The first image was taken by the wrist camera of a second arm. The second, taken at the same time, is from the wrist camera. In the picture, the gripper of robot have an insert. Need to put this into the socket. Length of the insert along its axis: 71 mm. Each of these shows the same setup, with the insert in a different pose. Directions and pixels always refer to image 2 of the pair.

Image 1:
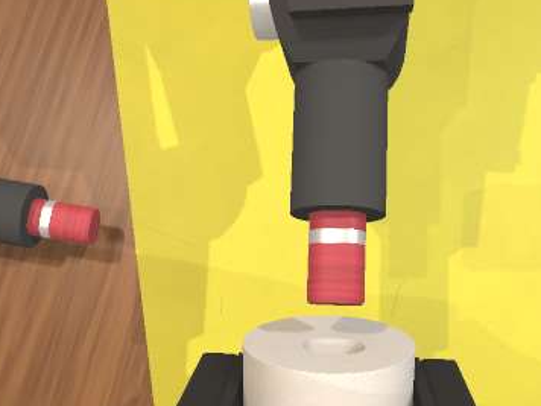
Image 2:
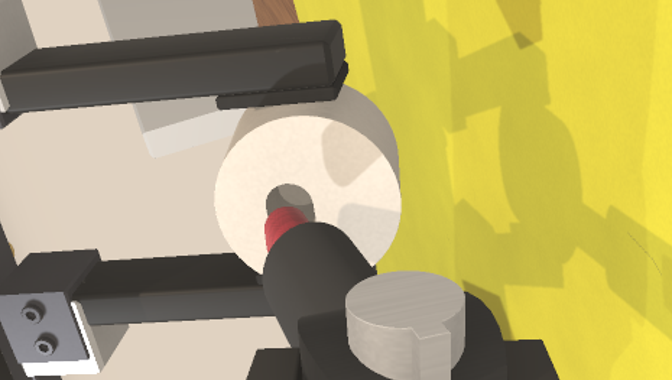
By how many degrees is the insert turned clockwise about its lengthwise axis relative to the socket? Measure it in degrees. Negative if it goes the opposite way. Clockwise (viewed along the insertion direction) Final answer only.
+5
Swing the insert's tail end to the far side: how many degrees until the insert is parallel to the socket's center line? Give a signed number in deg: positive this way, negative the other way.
+7
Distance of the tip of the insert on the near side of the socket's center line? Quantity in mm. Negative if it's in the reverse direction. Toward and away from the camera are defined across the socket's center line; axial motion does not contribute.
-0.1
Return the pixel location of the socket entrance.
[291, 214]
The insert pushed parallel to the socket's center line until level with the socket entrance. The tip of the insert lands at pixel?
[290, 214]
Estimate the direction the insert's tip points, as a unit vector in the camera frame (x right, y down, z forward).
[-0.34, -0.49, 0.80]

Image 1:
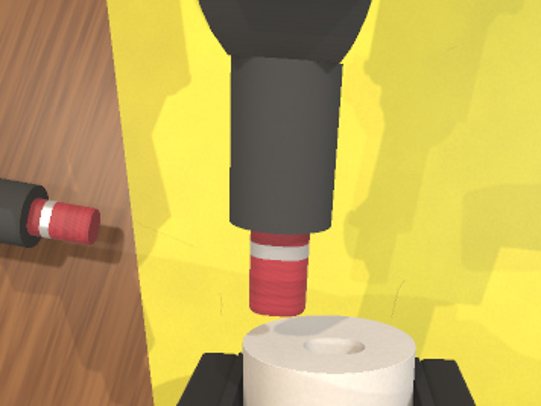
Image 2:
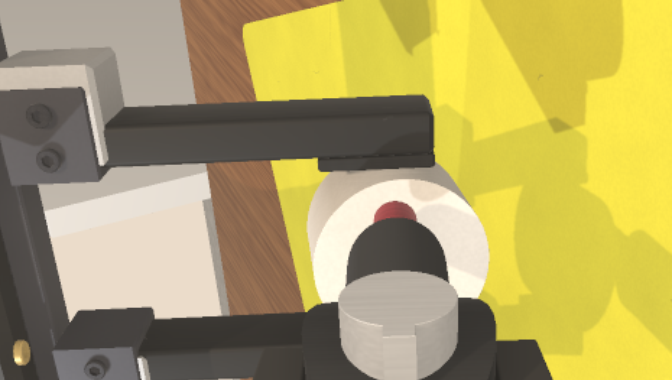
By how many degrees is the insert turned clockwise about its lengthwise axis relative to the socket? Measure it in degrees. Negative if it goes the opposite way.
0
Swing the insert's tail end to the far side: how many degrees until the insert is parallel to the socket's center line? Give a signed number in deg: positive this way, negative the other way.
-1
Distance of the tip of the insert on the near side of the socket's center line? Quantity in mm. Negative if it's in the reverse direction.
+10.1
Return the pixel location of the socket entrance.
[385, 272]
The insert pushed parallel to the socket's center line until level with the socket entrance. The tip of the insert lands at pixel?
[390, 216]
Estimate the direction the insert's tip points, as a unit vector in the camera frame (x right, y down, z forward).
[-0.02, -0.51, 0.86]

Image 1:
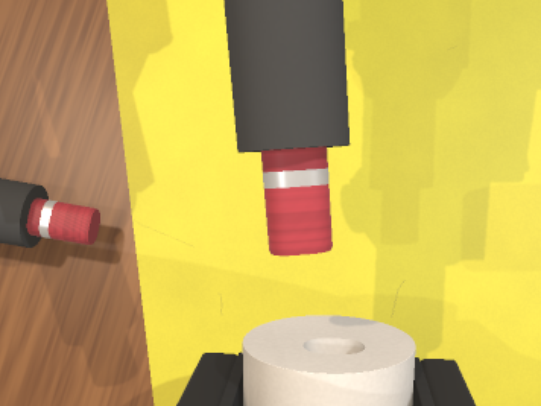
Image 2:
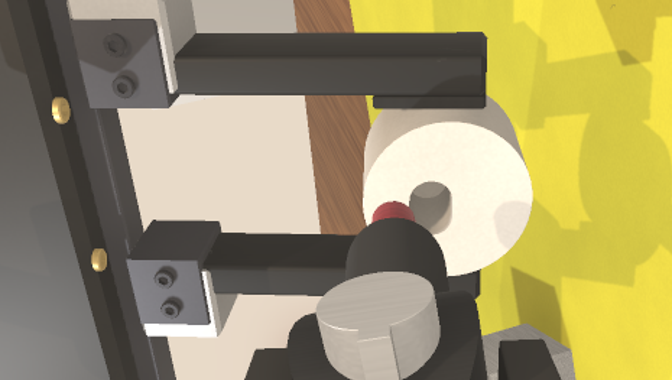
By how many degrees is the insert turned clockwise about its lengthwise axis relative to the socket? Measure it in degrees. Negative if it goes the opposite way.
-8
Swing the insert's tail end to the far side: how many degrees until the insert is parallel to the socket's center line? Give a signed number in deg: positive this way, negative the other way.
+5
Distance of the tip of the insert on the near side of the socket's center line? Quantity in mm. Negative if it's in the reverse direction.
+6.4
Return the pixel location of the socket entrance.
[430, 208]
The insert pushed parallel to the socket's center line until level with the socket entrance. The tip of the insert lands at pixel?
[393, 181]
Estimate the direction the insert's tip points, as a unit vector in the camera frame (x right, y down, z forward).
[-0.02, -0.51, 0.86]

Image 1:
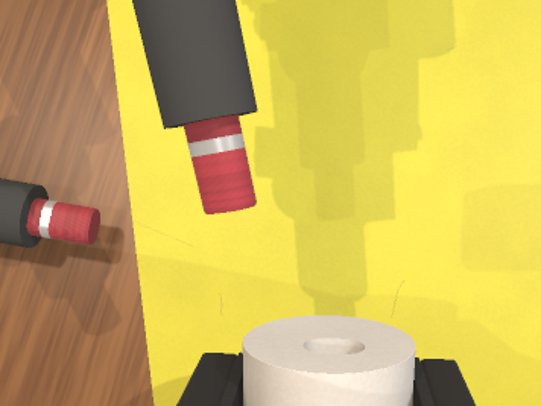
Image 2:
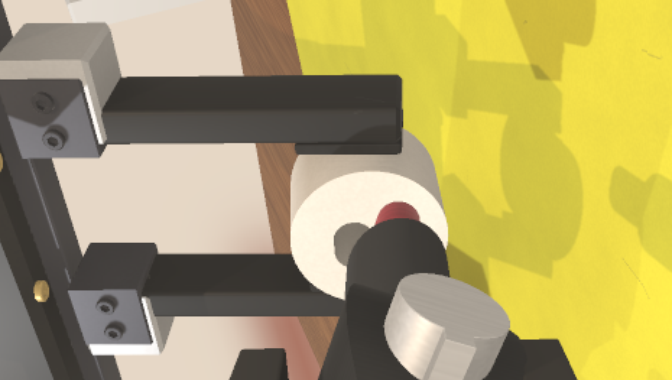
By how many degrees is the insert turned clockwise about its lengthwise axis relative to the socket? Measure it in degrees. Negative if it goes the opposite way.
+20
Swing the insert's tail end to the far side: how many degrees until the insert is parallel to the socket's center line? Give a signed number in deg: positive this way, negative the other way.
+11
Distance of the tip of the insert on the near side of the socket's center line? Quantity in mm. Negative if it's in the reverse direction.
+20.2
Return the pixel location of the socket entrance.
[354, 245]
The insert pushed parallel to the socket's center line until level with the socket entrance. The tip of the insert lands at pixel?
[385, 157]
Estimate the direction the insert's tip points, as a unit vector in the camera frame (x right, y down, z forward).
[-0.02, -0.51, 0.86]
